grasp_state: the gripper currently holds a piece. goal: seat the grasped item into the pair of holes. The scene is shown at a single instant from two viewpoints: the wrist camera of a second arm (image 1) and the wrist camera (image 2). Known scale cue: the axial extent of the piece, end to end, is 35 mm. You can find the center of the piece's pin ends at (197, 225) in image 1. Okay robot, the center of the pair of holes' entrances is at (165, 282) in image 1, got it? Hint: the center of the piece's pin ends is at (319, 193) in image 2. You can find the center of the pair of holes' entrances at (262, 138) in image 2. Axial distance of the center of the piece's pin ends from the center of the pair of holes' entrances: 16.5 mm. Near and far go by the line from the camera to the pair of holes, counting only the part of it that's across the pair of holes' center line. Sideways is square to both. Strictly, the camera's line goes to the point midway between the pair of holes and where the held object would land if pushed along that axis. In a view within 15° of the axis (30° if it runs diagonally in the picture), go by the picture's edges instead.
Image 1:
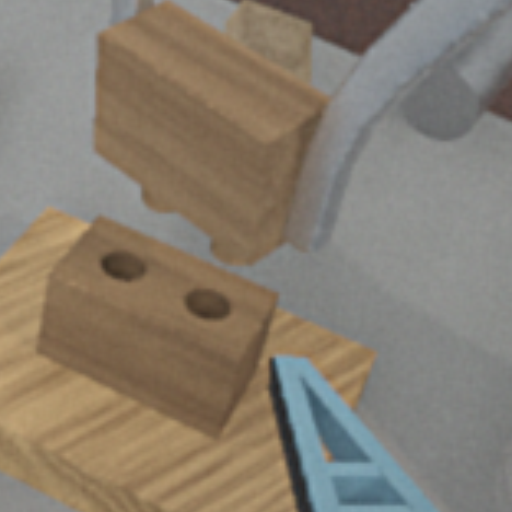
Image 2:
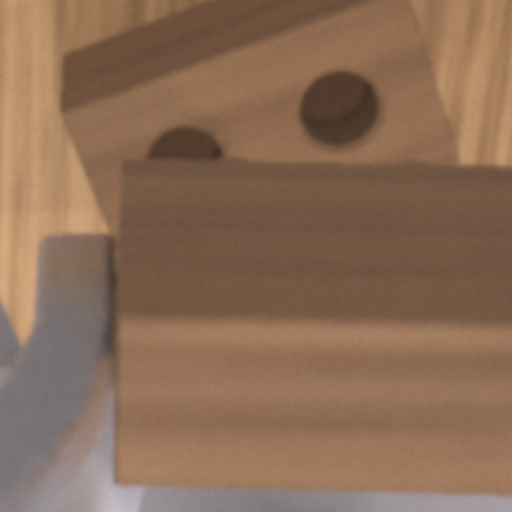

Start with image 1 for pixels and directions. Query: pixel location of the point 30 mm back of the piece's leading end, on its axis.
(211, 90)

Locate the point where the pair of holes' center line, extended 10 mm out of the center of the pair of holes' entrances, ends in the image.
(174, 241)

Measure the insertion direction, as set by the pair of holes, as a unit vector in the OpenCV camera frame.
[-0.14, 0.83, 0.55]

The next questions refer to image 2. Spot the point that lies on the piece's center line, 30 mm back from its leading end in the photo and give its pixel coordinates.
(352, 372)

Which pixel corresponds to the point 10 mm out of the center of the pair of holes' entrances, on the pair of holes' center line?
(272, 172)

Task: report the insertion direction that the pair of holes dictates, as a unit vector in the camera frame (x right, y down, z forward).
[0.00, -0.40, 0.92]

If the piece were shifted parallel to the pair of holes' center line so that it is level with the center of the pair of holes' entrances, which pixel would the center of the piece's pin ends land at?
(297, 134)

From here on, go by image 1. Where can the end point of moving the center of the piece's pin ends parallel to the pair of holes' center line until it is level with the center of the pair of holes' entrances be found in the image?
(181, 293)

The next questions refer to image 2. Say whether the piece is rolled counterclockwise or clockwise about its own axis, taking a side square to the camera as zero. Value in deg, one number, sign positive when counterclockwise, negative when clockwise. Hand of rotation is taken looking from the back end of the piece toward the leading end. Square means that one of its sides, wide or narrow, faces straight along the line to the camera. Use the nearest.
-13

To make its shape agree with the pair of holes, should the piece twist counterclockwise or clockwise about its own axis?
Counterclockwise

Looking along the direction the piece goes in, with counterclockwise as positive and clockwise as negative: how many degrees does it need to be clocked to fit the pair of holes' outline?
21°

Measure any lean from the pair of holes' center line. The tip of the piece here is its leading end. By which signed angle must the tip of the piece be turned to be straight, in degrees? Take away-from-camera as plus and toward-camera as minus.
+5°

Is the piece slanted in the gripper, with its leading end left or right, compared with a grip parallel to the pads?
Right

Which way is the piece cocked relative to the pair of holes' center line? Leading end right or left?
Right

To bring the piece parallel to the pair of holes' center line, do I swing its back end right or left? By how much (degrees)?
Right, 5°

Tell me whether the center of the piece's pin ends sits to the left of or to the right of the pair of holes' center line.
Right

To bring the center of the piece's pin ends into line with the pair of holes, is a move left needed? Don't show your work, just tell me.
Yes
